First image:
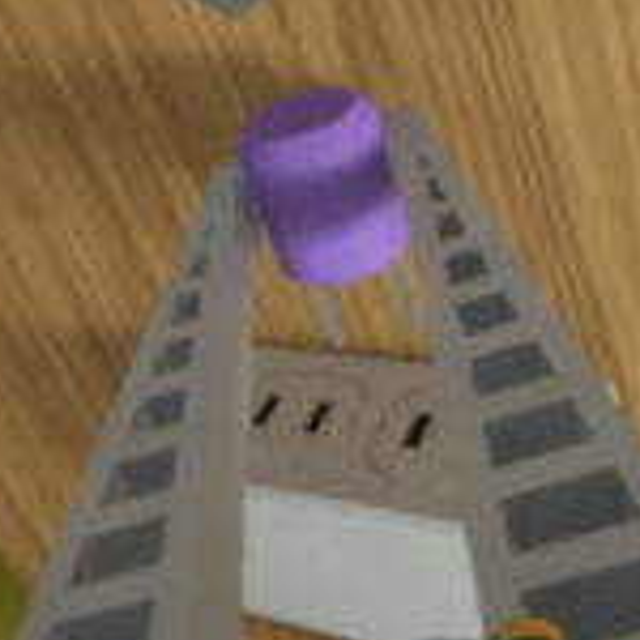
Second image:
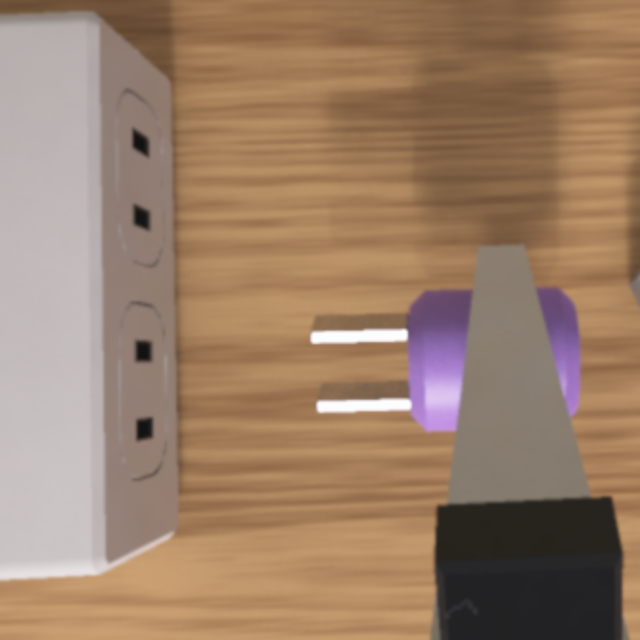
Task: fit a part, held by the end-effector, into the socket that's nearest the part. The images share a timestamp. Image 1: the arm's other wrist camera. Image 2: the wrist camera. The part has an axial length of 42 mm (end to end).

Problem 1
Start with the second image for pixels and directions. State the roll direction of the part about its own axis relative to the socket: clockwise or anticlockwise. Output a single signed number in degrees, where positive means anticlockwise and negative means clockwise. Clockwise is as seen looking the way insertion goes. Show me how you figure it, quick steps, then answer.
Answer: Across its tip, its midline runs from (312,323) to (318,400)
Matched to the socket, that would run from (315,319) to (315,407)
So it's rolled about 30° anticlockwise
Answer: +30
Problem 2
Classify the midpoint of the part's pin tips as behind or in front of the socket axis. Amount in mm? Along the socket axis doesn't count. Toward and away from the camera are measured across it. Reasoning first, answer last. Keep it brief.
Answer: The second image: tip at (315,363), socket at (144,389)
The first image: tip at (375,327), socket at (448,435)
Let g be the gap along the axis, d the offset away from the second image's camera, and s the offset downward in the second image
s ≈ -3.0 mm
In the second image it looks 26.1 mm out along the axis: 0.95 g + 0.32 d = 26.1
In the first image it looks -4.9 mm across the axis (right is positive): 0.61 d + 0.79 s = -4.9
Solving: g = 28.9 mm, d = -4.1 mm
Answer: In front, 4.1 mm
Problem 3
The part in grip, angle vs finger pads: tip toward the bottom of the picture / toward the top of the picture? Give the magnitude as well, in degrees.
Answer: Up, 2°
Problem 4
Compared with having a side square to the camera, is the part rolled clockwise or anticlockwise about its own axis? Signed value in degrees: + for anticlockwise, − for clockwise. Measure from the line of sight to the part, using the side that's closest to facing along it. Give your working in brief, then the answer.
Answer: Across its tip, its midline runs from (312,323) to (318,400)
Square to the camera, that would run from (314,319) to (315,407)
So it's rolled about 30° anticlockwise
Answer: +30
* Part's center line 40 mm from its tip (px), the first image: (304,124)
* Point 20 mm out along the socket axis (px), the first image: (416,352)
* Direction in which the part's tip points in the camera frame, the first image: [0.29, 0.87, 0.39]
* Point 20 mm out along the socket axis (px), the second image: (266,384)
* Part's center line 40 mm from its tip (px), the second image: (561,356)
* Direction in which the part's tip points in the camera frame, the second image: [-1.00, 0.02, -0.06]
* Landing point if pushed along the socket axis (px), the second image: (135,371)
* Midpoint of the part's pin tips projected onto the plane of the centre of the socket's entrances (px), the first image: (425,450)
